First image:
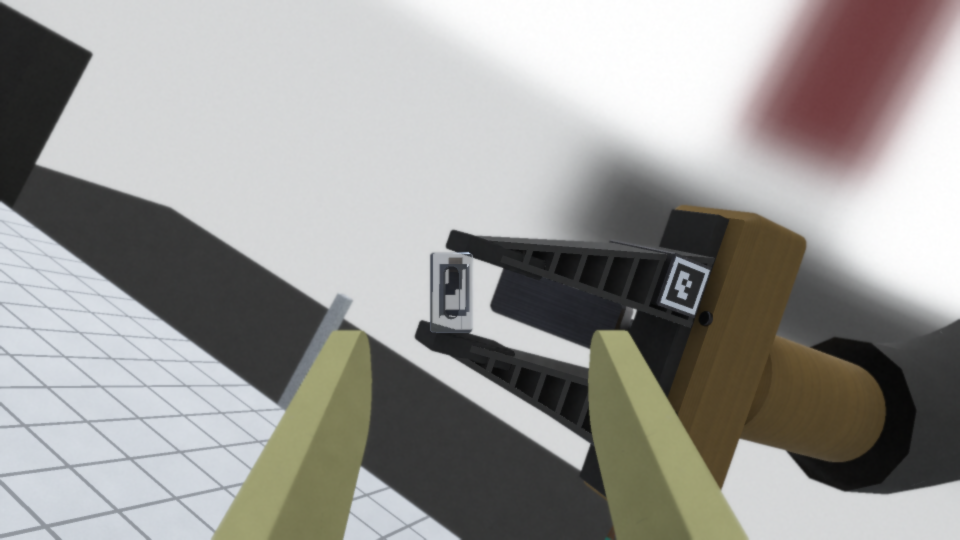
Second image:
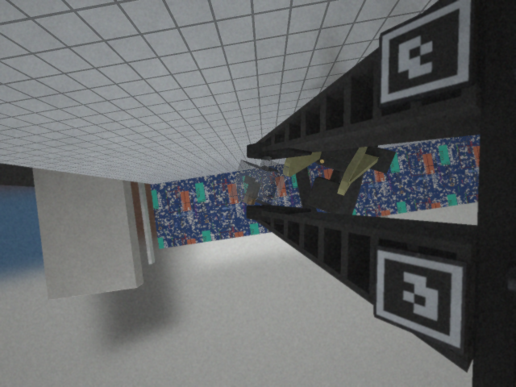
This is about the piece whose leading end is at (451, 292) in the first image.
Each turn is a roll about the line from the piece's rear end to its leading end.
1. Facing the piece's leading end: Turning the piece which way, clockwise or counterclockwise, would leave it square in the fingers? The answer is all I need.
Clockwise
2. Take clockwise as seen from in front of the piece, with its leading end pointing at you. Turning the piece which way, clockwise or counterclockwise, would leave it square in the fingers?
Clockwise
